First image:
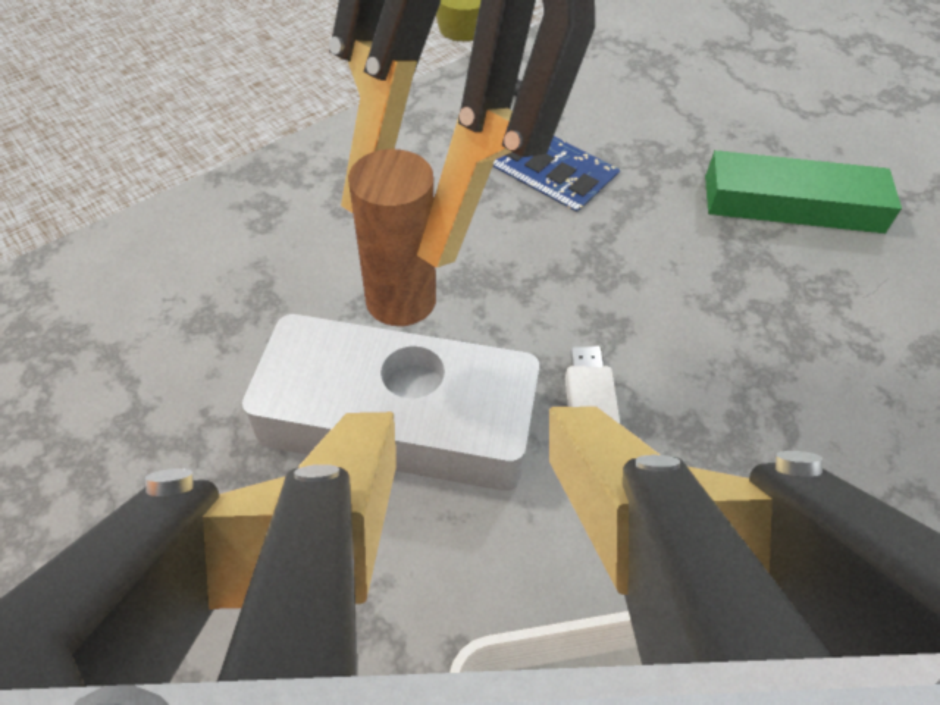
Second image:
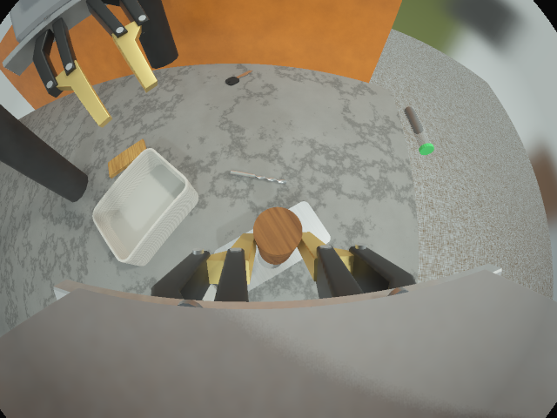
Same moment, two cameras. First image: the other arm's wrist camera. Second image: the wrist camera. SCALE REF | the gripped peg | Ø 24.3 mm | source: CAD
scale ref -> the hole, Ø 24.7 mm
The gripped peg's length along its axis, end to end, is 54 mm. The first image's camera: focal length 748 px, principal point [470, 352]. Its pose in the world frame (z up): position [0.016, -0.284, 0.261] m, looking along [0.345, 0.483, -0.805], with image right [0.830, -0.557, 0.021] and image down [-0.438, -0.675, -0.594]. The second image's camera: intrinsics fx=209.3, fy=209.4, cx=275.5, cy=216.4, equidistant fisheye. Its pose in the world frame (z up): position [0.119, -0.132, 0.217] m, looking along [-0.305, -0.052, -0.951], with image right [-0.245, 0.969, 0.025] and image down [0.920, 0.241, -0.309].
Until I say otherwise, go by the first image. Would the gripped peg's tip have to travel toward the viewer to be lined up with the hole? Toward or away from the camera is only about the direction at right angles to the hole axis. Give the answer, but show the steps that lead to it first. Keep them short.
Bottom at [401, 298], hole at [412, 371]
Gap along the axis ≈ 40.6 mm
Pushed straight in, it lands at [406, 367]
Its miss has a component of 4.7 px away from the viewer
Scale that way ≈ 2.12 px/mm
Offset = 4.7 / 2.12 = 2.2 mm
Answer: Yes

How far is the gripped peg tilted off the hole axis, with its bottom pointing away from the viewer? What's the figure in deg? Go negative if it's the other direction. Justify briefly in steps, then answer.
If it were straight, the gripped peg would be seen about 41° from end-on
It's seen about 41° from end-on
Its upper end leans 41 - 41 = 0°
Answer: 0

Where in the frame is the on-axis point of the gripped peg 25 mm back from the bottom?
[396, 247]

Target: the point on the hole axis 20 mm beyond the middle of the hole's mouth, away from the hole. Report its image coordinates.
[410, 340]

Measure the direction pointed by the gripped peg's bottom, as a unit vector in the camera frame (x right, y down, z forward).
[-0.02, 0.59, 0.80]

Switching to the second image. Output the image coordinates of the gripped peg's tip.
[275, 248]

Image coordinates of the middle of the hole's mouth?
[271, 255]

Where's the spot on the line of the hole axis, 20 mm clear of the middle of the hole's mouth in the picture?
[271, 252]

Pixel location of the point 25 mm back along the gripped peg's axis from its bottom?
[276, 241]

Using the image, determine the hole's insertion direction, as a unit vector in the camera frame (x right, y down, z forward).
[-0.03, 0.31, 0.95]

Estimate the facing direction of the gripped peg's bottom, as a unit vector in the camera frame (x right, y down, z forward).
[-0.03, 0.31, 0.95]

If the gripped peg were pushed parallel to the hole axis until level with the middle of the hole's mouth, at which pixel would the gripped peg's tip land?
[274, 255]
